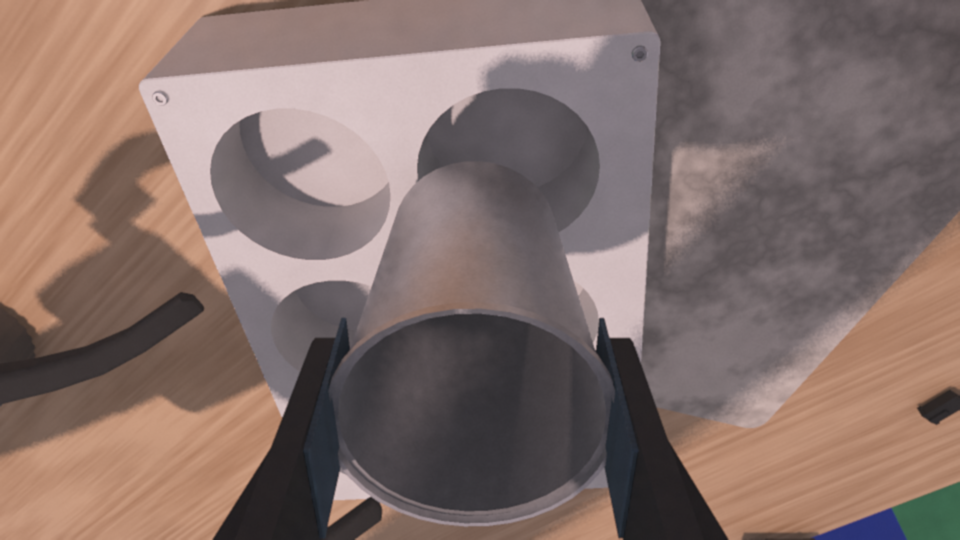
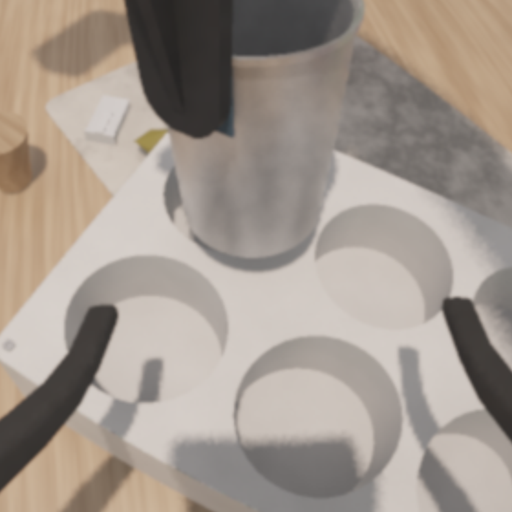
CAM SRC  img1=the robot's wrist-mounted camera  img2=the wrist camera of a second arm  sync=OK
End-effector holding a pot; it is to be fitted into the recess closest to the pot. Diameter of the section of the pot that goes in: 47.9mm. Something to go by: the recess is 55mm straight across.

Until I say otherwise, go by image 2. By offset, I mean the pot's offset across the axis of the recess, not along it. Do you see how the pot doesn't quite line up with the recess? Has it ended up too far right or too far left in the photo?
It's ended up too far right.

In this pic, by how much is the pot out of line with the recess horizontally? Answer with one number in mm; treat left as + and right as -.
-7.1 mm

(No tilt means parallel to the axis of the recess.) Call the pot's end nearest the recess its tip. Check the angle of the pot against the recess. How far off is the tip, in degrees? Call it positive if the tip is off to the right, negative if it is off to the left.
+6°

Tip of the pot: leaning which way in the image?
Right

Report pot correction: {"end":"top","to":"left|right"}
{"end":"top","to":"right"}

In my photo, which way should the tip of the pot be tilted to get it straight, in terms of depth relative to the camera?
Away from the camera

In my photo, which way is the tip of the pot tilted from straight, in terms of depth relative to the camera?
Toward the camera

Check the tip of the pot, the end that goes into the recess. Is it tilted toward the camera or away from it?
Toward the camera

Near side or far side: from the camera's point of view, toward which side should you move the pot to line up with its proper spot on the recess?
Far side

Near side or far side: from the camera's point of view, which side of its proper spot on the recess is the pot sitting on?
Near side

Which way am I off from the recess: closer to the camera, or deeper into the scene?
Closer to the camera.
